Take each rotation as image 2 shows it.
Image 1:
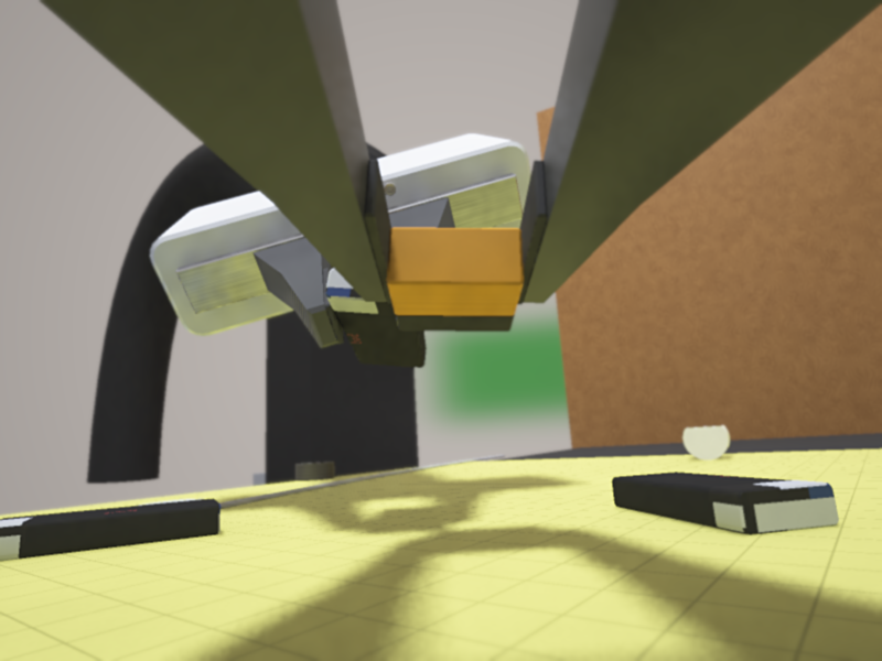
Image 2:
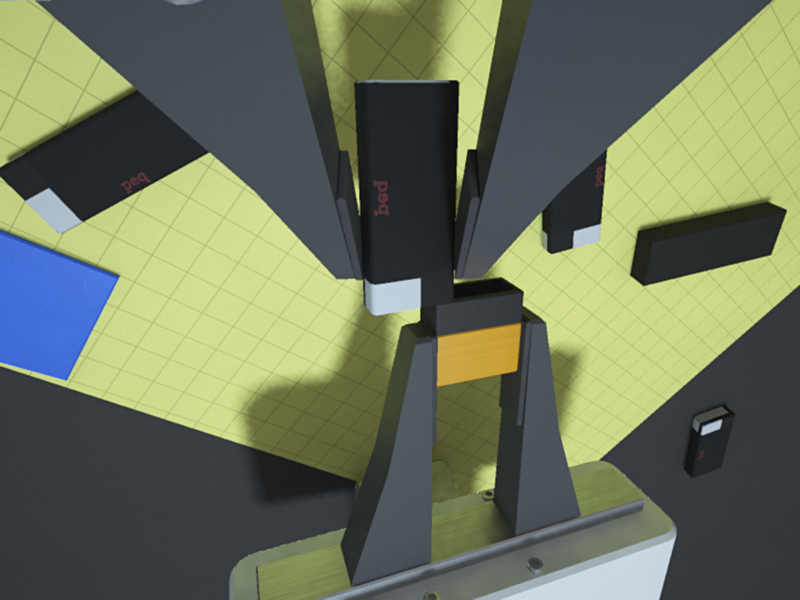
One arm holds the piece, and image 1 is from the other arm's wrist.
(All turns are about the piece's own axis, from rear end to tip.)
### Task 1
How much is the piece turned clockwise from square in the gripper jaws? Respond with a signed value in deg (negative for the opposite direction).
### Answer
-23
